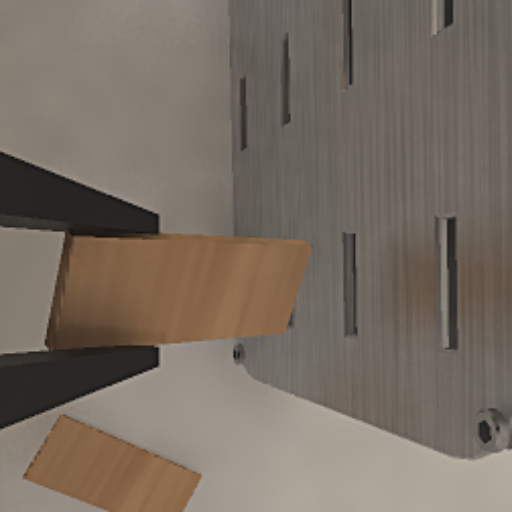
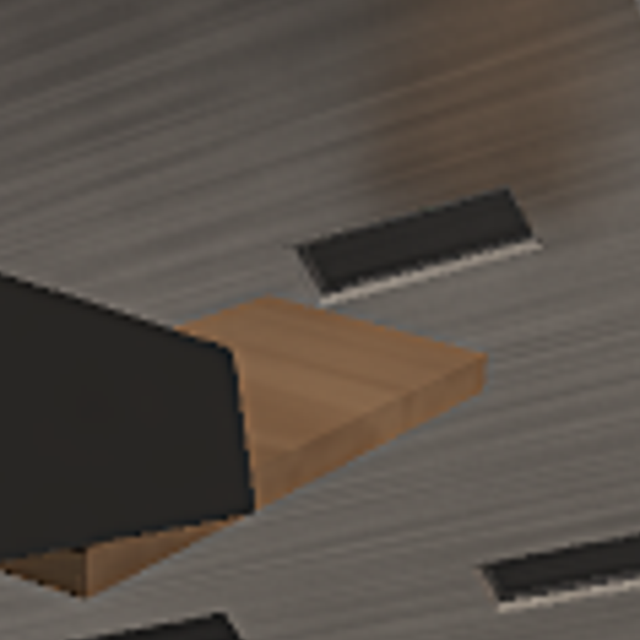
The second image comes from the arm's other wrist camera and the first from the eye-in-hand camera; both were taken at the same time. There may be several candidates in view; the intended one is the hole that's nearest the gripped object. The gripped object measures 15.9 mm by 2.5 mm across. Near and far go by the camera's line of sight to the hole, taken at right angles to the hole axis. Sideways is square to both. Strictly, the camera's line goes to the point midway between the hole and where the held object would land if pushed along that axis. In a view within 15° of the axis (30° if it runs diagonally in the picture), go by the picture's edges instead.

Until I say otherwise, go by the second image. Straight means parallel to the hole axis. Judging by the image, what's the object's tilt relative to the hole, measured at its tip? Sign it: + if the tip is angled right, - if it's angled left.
16.8°
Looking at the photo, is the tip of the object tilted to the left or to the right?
To the right.
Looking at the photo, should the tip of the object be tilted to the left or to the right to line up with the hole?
To the left.
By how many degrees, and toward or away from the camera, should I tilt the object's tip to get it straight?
10.5 degrees, toward the camera.
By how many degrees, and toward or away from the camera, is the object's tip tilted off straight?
10.5 degrees, away from the camera.
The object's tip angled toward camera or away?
away
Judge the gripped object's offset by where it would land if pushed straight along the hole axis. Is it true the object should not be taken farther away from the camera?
Yes
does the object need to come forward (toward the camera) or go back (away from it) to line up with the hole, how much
forward, 0.7 mm
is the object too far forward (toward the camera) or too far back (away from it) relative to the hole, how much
too far back, 0.7 mm
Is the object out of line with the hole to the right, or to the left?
right
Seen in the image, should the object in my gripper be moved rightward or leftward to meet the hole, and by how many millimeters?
Leftward, 1.8 mm
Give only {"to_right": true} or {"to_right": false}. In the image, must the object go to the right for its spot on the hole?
{"to_right": false}
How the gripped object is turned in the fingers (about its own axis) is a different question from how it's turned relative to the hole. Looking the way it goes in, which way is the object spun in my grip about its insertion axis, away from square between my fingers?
Clockwise
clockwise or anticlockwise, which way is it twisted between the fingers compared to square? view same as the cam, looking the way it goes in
clockwise
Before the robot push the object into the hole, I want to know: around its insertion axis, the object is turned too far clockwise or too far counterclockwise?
Too far clockwise
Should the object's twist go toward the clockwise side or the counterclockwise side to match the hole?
counterclockwise
